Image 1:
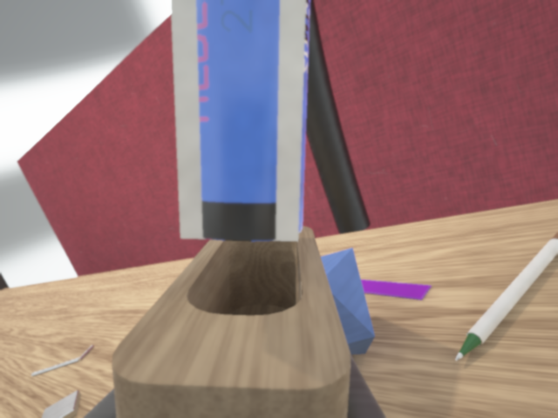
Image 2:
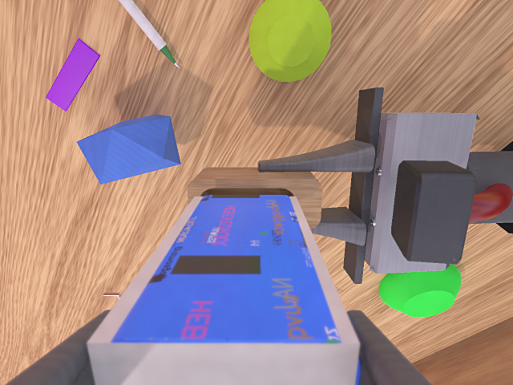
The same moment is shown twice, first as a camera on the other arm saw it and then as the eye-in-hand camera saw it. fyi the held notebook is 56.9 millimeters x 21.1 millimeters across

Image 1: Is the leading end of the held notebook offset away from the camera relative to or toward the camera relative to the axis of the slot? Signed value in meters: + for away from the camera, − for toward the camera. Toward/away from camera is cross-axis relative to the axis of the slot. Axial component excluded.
0.0000
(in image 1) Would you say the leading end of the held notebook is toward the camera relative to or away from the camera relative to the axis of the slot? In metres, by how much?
0.0000 m
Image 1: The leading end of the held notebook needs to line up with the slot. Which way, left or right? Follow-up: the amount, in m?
0.0000 m
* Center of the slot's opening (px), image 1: (255, 256)
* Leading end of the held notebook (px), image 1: (256, 208)
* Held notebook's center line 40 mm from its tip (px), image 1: (257, 33)
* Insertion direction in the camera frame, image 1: [-0.02, 0.98, 0.18]
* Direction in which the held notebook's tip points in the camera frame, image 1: [-0.02, 0.98, 0.18]
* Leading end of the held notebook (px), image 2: (246, 212)
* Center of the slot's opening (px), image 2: (247, 205)
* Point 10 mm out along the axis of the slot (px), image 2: (246, 211)
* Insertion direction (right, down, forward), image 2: [0.01, -0.28, 0.96]
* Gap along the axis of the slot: 0.0124 m
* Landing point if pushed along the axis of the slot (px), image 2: (247, 205)
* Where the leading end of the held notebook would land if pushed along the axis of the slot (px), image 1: (255, 256)
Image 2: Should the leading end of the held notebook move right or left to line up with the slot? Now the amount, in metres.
0.0000 m
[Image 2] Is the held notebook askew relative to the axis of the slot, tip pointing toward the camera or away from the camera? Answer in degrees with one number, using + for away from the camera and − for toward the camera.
0
